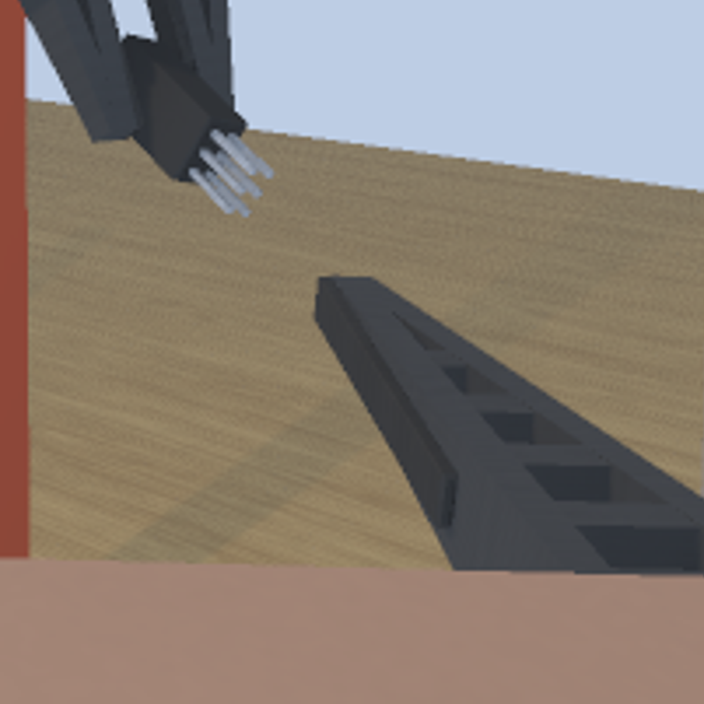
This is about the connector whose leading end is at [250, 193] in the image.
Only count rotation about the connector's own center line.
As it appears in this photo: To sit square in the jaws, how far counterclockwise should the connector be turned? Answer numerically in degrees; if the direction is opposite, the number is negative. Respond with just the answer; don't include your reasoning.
+16
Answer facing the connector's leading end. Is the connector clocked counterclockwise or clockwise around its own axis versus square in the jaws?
Clockwise
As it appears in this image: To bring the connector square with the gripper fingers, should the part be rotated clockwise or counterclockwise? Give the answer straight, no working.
Counterclockwise
